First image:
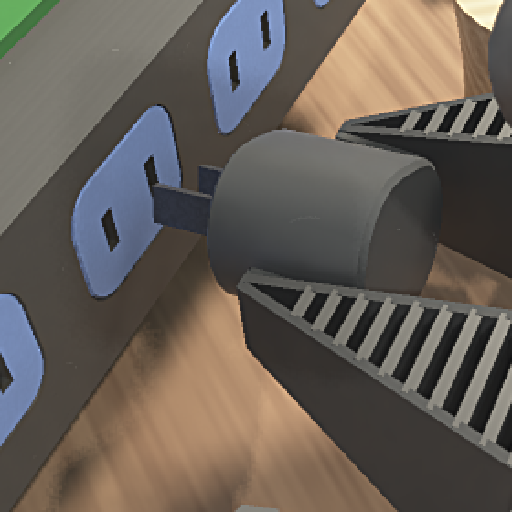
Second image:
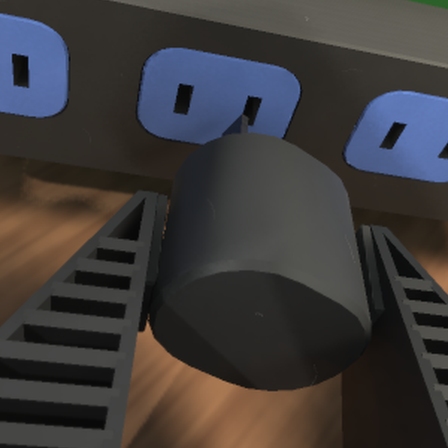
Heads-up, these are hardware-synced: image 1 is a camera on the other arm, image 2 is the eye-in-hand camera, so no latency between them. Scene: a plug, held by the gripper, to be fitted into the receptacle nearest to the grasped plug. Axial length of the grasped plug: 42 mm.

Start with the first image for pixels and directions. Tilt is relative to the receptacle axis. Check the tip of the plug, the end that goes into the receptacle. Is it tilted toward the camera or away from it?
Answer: Away from it
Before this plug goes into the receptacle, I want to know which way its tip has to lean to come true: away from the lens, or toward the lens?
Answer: Toward the lens
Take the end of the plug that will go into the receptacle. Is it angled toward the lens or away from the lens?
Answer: Away from the lens
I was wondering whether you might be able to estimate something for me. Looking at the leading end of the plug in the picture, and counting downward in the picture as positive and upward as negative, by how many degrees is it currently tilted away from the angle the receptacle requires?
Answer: +3.0°
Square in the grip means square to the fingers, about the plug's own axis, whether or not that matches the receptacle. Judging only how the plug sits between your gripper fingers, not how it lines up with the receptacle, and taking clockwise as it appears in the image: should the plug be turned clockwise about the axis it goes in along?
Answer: No
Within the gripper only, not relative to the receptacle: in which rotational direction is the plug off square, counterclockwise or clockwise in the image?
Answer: Clockwise
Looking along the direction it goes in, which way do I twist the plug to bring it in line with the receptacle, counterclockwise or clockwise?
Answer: Twist it 25.2° counterclockwise.
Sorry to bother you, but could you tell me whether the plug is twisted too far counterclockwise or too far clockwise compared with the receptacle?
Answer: Clockwise
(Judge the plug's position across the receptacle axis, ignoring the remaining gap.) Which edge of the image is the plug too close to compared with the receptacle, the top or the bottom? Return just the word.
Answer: top
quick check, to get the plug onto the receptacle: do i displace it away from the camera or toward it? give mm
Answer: toward the camera, 11 mm
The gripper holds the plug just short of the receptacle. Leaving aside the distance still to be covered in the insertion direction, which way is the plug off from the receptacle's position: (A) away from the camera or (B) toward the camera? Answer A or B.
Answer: A
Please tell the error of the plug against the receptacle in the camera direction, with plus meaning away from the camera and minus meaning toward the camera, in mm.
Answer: +11 mm
